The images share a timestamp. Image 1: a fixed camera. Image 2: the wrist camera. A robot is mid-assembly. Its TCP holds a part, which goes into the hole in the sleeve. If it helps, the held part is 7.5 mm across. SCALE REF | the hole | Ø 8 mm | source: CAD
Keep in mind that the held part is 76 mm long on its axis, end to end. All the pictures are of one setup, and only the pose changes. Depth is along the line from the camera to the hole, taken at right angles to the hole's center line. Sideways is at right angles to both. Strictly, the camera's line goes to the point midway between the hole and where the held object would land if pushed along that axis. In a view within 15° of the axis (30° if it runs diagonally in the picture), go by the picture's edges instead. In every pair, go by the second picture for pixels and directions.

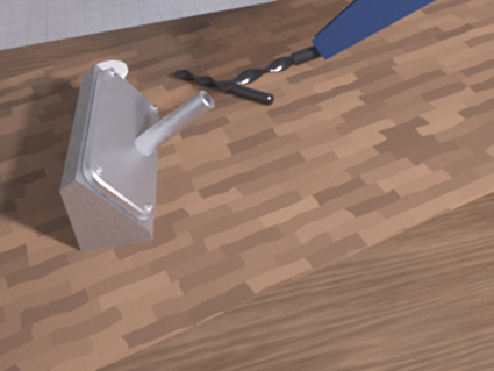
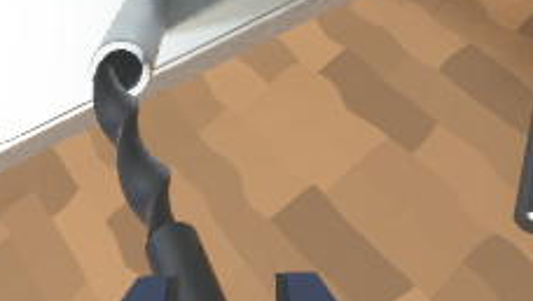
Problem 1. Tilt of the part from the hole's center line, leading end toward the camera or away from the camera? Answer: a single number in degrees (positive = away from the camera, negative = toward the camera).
-8.5

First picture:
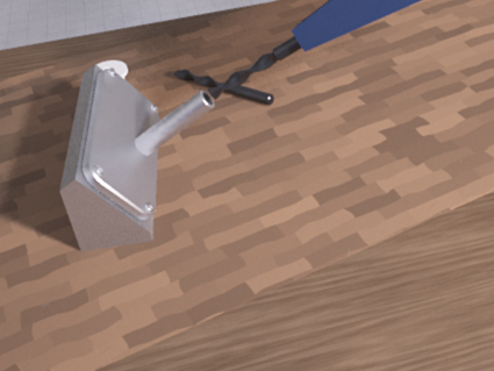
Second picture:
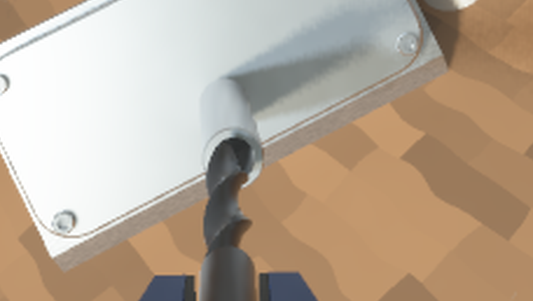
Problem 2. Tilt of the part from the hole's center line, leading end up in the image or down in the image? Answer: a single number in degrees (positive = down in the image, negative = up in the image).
-4.7
